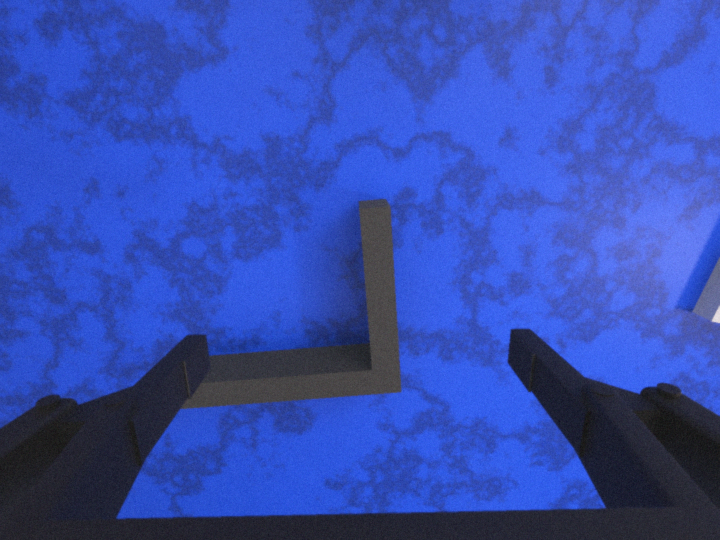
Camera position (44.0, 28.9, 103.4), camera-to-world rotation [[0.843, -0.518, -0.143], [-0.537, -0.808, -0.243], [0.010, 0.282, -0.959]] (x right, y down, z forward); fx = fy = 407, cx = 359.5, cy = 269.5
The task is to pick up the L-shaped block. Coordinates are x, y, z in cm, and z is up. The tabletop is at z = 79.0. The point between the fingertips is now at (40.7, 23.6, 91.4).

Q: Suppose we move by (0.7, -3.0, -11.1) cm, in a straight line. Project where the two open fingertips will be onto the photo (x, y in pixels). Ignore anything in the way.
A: (312, 295) and (474, 292)

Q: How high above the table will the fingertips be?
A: 1.3 cm

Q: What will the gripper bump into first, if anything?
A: Nothing

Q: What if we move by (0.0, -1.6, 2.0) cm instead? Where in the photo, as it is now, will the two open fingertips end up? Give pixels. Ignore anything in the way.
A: (218, 426) and (558, 419)

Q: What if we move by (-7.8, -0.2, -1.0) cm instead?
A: (56, 445) and (316, 439)

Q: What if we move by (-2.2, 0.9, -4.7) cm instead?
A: (193, 309) and (416, 305)

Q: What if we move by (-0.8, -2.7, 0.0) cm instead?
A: (239, 422) and (522, 416)

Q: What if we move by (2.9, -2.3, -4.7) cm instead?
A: (330, 308) and (551, 304)

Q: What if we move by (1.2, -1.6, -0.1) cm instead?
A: (269, 370) and (563, 364)

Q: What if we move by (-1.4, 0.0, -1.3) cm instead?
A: (190, 353) and (462, 348)

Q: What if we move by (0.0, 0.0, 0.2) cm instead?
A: (206, 355) and (511, 349)
